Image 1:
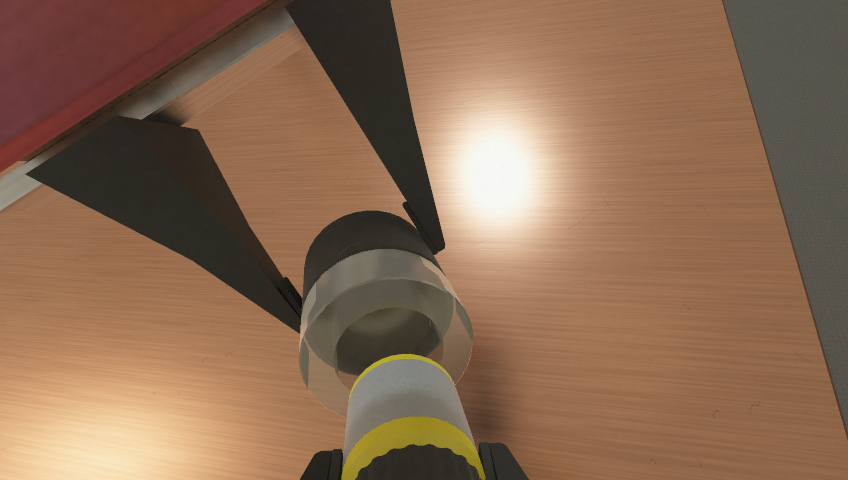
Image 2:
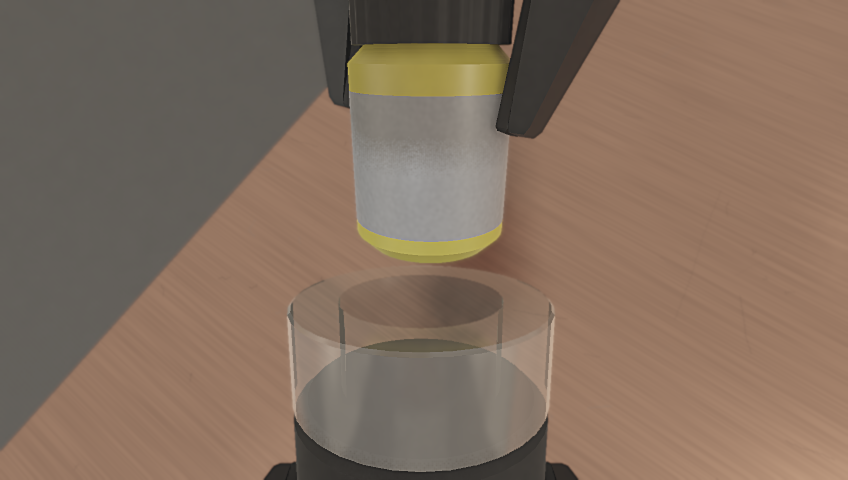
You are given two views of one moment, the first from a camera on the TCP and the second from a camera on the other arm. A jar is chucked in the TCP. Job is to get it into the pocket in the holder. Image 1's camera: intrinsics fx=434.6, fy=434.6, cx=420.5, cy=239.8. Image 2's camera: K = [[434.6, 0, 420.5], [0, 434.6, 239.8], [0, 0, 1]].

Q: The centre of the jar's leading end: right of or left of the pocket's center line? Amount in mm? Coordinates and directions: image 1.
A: 0 mm
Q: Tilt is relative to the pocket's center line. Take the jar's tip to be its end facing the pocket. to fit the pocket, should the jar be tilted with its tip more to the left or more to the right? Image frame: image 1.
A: left
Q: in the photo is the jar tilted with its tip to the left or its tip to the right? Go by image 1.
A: right
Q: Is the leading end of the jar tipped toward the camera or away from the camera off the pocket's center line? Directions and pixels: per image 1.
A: Away
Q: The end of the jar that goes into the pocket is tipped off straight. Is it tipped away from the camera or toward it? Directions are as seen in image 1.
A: away
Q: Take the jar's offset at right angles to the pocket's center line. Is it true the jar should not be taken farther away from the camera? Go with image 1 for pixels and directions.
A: Yes
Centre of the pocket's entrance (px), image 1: [390, 355]
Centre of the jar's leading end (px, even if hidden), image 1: [402, 398]
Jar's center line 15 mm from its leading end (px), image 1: [409, 452]
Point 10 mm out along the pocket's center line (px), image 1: [398, 389]
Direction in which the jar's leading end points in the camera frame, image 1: [-0.11, -0.22, 0.97]
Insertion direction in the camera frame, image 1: [-0.21, -0.39, 0.90]
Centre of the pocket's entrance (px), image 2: [420, 296]
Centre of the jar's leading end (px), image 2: [429, 238]
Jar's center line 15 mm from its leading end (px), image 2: [430, 133]
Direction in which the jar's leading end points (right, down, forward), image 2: [0.00, 0.92, 0.39]
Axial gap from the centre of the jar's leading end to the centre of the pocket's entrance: 7 mm
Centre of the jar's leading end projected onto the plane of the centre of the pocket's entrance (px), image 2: [429, 286]
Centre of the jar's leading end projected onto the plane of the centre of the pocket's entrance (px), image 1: [396, 372]
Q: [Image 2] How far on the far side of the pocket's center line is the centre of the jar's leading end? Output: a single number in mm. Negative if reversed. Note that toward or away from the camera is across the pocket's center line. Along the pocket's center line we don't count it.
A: 5
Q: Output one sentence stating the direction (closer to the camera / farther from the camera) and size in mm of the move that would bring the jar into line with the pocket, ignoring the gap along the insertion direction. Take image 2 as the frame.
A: Move it 5 mm closer to the camera.
